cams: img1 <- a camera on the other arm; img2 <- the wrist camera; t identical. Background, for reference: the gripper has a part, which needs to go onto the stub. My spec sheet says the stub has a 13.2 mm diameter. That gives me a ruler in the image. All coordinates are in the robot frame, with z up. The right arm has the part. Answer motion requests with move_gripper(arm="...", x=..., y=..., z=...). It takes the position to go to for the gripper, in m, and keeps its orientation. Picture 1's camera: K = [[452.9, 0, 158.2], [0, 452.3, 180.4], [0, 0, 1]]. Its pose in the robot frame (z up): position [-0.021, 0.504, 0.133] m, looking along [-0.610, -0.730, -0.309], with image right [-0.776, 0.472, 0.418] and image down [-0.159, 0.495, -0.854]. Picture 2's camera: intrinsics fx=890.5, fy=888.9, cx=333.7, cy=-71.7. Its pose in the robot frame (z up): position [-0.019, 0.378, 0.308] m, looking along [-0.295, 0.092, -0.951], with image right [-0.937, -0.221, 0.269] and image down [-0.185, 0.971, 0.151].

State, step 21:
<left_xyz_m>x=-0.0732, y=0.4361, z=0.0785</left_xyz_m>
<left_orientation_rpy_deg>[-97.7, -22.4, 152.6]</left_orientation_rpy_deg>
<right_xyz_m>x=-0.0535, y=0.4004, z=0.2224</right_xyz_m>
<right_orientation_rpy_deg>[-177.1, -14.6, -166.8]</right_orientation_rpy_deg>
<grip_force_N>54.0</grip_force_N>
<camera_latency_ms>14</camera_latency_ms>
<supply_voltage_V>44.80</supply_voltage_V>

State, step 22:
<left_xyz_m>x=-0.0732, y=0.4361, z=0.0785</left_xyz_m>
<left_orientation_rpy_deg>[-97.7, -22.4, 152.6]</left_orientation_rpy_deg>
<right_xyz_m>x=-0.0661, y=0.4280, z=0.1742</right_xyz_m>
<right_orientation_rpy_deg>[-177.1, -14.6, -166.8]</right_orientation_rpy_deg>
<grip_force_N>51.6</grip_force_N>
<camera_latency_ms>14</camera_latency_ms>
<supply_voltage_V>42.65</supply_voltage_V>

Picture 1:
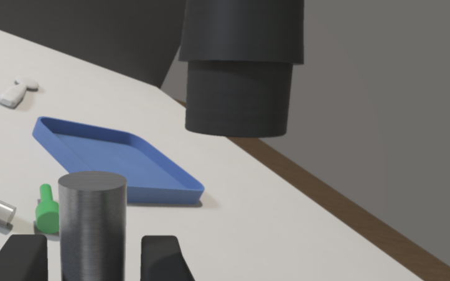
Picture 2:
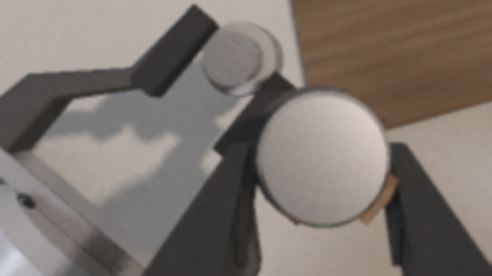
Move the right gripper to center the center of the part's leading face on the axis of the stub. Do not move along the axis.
move_gripper(arm="right", x=-0.0458, y=0.4144, z=0.1640)
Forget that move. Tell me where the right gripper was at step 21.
x=-0.0535, y=0.4004, z=0.2224
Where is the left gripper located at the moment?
x=-0.0732, y=0.4361, z=0.0785
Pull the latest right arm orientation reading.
[-177.1, -14.6, -166.8]
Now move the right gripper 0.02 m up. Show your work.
Now at x=-0.0661, y=0.4280, z=0.1742
Move by x=0.0000, y=0.0000, z=0.0200
x: -0.0661 + 0.0000 = -0.0661
y: 0.4280 + 0.0000 = 0.4280
z: 0.1742 + 0.0200 = 0.1942
Answer: move_gripper(arm="right", x=-0.0661, y=0.4280, z=0.1942)
